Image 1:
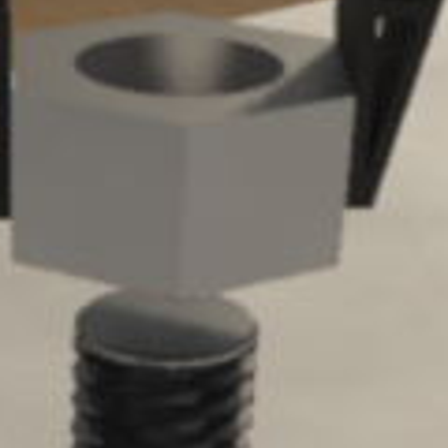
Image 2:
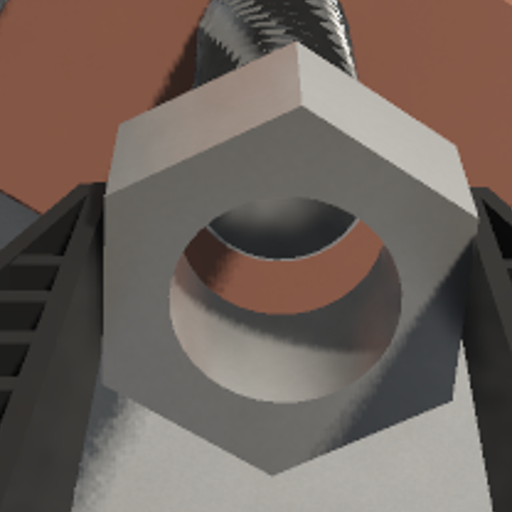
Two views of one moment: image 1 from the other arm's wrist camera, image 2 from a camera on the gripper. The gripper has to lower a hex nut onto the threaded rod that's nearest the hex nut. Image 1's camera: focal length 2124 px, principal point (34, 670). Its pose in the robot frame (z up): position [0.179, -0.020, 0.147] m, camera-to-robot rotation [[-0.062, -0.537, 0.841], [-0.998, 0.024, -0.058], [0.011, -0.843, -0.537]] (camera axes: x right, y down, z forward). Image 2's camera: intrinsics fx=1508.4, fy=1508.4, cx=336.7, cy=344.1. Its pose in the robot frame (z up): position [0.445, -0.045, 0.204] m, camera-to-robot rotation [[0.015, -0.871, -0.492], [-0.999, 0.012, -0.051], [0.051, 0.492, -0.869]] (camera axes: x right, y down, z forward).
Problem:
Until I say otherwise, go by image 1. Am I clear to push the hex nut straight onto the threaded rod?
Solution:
Yes. It's lined up and straight, so push it straight on.
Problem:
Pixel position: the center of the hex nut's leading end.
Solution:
(170, 231)
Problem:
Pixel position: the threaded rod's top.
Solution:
(166, 318)
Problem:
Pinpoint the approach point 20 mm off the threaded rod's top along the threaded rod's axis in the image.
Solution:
(175, 130)
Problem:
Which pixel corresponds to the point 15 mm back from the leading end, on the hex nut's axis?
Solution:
(178, 84)
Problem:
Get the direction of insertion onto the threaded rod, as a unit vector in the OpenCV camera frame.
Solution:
[-0.01, 0.84, 0.54]
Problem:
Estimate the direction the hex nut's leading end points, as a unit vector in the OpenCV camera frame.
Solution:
[-0.01, 0.84, 0.54]
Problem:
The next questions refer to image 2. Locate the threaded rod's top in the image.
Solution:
(280, 180)
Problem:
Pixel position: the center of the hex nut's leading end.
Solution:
(282, 222)
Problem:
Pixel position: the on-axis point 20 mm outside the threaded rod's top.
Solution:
(284, 267)
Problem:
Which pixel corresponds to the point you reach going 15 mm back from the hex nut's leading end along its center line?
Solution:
(285, 292)
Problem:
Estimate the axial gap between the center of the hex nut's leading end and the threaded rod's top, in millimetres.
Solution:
9.6 mm
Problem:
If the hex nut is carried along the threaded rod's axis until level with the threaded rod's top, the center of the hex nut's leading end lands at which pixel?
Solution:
(280, 183)
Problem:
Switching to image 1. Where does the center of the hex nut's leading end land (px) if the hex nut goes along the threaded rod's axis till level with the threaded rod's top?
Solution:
(166, 319)
